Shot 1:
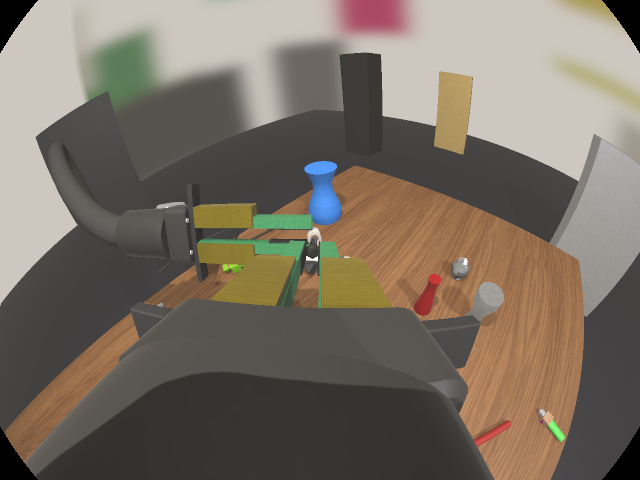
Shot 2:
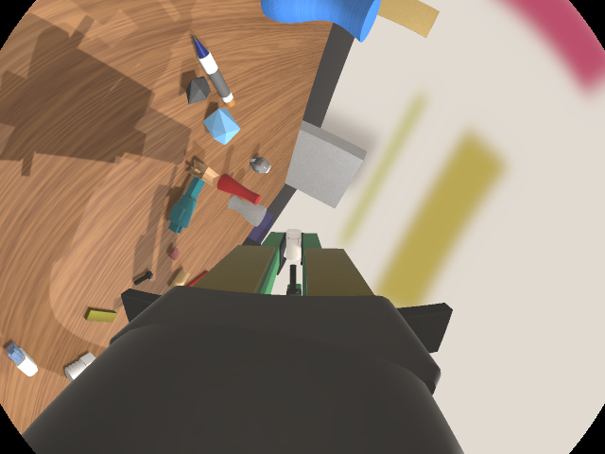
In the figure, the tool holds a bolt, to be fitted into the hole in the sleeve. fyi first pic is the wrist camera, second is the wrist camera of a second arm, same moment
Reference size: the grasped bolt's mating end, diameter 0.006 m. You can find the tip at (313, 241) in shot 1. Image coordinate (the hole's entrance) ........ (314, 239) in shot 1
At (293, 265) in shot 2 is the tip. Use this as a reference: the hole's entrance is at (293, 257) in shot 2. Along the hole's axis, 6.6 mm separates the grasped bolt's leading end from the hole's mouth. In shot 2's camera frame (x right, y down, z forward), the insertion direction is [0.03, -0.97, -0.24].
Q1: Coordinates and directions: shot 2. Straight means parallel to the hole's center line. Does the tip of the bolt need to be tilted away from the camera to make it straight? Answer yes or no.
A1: no
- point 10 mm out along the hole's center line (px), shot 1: (315, 242)
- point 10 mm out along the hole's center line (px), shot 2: (293, 268)
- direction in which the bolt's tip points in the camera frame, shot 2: [0.03, -0.99, -0.15]
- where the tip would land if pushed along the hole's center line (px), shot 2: (293, 258)
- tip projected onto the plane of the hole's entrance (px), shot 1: (313, 239)

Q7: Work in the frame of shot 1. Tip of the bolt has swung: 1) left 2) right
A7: 2

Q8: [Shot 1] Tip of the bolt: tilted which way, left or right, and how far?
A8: 5° to the right
